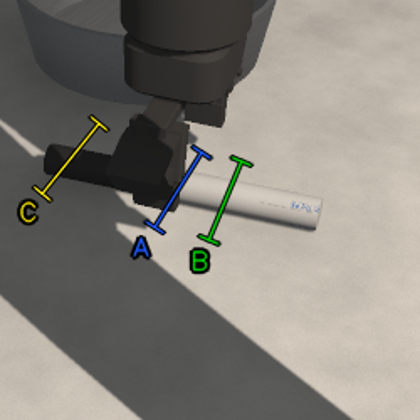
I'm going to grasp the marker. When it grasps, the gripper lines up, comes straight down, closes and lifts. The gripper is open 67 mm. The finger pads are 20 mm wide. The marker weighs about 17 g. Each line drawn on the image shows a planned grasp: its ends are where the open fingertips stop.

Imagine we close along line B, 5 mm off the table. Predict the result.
It's held firmly, and lifts cleanly.
